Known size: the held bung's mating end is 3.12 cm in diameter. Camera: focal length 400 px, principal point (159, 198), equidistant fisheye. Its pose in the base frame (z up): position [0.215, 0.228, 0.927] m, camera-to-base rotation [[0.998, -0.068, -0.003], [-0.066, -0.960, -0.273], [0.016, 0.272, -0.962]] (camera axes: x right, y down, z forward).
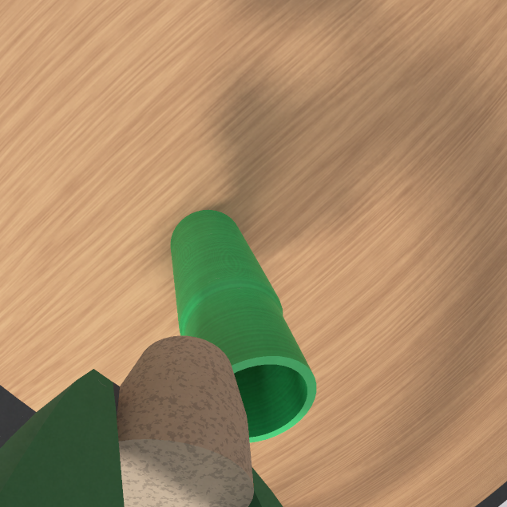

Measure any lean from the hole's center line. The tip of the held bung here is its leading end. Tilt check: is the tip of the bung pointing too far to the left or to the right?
right
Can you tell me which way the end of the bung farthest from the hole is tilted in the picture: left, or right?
Left
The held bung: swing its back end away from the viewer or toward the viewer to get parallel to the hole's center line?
away
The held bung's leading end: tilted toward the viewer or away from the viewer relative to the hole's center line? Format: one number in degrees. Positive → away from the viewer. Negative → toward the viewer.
3
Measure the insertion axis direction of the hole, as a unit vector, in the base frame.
[0.00, 0.00, -1.00]
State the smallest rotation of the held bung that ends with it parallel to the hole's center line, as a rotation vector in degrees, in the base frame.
[1, 9, 0]
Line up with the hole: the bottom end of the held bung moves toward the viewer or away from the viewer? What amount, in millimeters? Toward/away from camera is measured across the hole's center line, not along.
away, 22.1 mm
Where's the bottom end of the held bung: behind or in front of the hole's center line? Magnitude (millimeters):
in front, 22.1 mm
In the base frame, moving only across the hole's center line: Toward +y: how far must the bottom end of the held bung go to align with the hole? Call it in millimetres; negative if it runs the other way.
-18.8
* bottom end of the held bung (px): (184, 373)
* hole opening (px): (257, 404)
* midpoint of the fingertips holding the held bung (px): (167, 432)
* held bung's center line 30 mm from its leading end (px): (169, 465)
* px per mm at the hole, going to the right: 3.4
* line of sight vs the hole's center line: 48°
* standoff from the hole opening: 4.0 mm
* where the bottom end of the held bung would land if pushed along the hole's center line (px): (183, 364)
